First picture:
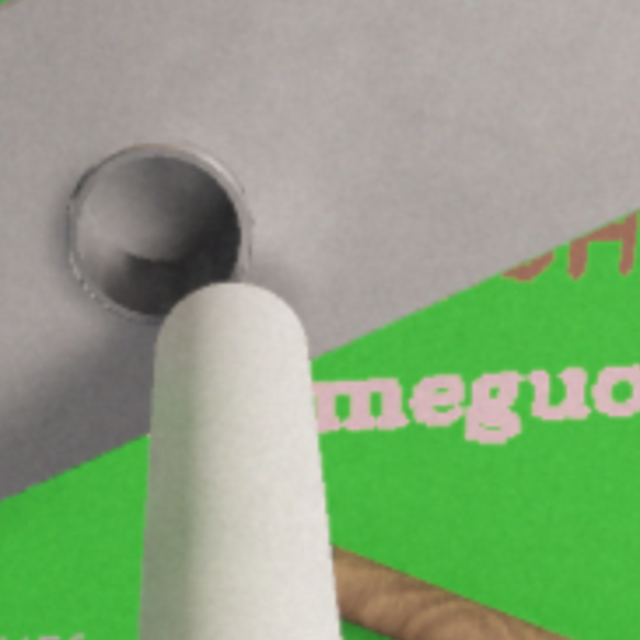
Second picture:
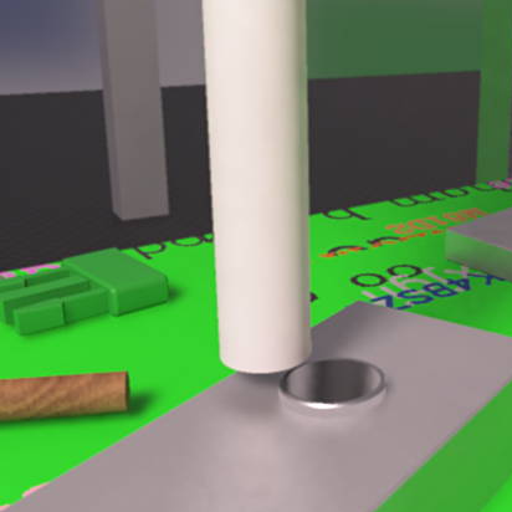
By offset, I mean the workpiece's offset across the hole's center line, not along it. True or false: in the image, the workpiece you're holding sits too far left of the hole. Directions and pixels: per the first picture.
False
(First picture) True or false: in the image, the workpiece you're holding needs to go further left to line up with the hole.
True
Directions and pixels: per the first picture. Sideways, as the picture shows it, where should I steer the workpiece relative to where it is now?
Further left
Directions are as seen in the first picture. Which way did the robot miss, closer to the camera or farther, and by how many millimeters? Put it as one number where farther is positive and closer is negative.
+13.2 mm
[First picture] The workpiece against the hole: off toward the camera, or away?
away
